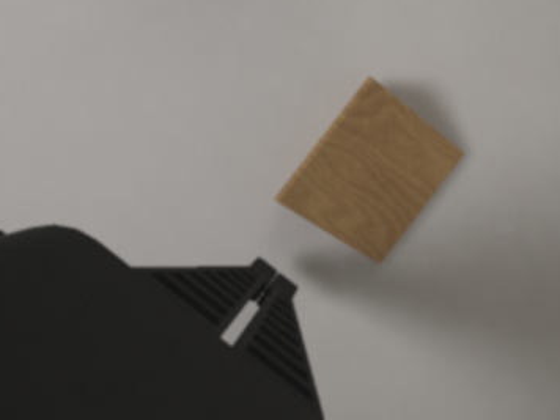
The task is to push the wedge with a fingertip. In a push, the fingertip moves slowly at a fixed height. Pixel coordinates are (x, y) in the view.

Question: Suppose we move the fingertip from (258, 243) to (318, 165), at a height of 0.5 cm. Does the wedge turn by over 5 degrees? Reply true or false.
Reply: true
